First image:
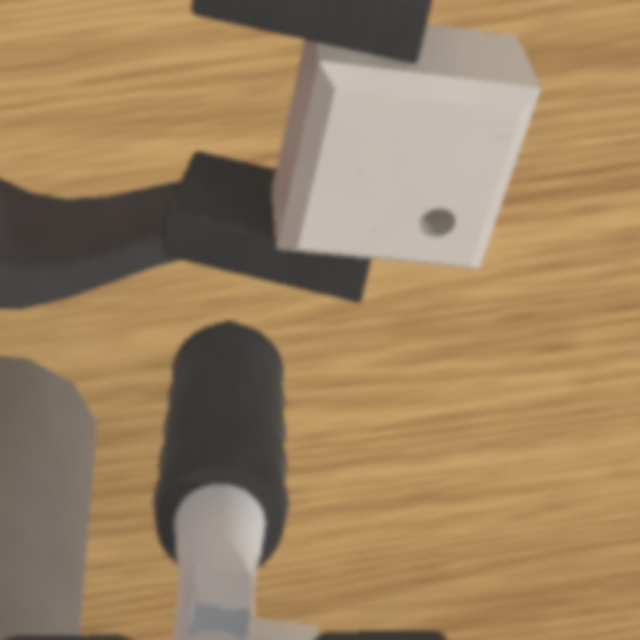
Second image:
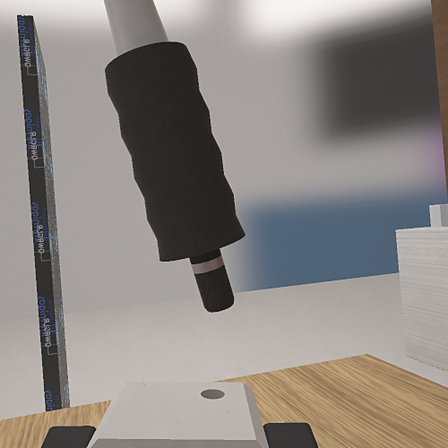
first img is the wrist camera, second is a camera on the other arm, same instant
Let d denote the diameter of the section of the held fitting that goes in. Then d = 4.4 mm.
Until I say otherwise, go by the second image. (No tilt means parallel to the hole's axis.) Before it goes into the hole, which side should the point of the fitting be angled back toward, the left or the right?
It should be angled back toward the left.

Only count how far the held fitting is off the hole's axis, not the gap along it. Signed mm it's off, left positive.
-1 mm

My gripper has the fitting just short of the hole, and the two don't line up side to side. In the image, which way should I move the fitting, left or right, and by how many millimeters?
Left, 1 mm

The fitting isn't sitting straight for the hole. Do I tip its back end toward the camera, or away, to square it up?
Away

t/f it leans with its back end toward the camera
true

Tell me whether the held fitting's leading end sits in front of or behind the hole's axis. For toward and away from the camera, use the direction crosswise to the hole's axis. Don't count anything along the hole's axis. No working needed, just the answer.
in front

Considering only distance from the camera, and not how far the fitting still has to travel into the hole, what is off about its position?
It is too close to the camera
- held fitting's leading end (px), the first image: (229, 335)
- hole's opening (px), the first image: (437, 222)
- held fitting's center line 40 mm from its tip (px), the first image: (217, 561)
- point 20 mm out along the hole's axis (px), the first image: (465, 326)
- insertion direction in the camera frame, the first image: [-0.05, -0.52, 0.85]
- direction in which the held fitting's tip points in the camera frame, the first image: [-0.01, -0.25, 0.97]
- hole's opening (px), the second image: (212, 394)
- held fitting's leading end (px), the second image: (220, 306)
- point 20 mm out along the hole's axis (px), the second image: (212, 299)
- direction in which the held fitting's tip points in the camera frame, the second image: [0.29, 0.95, 0.08]
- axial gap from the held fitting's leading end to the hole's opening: 24 mm
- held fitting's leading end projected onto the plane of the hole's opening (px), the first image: (226, 204)

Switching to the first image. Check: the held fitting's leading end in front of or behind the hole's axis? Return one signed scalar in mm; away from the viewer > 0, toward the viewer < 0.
-8

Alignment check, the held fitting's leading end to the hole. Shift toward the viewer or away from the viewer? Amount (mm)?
away, 8 mm
